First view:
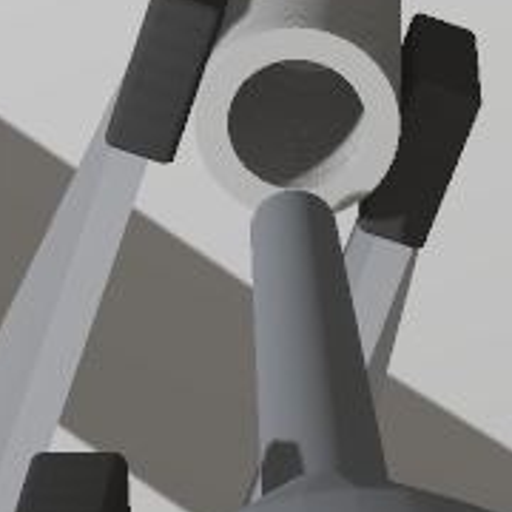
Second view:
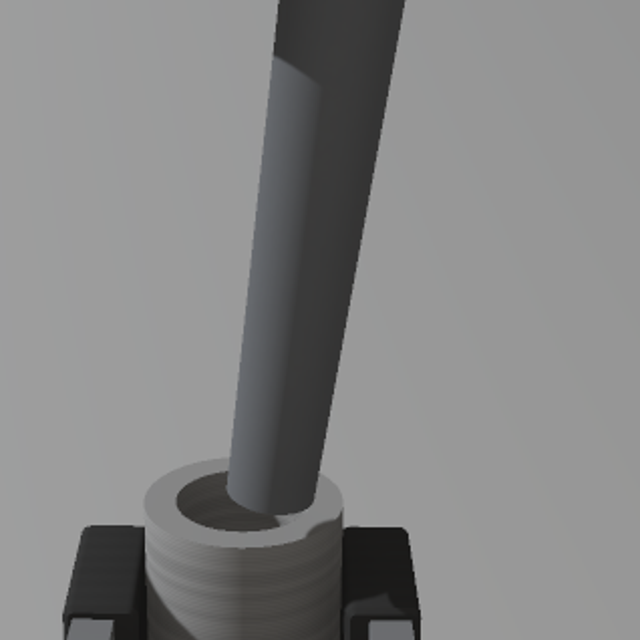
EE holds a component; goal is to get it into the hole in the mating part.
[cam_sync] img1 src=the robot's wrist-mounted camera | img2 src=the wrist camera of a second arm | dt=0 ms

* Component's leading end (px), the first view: (293, 228)
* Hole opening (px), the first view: (297, 125)
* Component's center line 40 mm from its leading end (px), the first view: (321, 458)
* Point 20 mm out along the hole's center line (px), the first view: (287, 205)
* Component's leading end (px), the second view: (270, 492)
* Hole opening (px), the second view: (243, 499)
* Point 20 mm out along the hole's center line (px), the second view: (242, 313)
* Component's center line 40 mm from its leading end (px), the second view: (329, 82)
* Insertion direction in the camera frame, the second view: [0.00, 0.93, 0.38]
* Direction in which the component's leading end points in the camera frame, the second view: [-0.12, 0.90, 0.42]
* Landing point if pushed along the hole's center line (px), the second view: (270, 539)
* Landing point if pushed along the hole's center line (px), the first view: (295, 207)

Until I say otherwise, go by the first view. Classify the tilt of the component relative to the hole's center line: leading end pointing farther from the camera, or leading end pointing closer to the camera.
Closer

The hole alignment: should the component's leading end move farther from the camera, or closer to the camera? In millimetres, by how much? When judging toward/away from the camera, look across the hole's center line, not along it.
Closer, 8.7 mm

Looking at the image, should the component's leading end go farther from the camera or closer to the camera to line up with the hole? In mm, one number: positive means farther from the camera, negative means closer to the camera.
-8.7
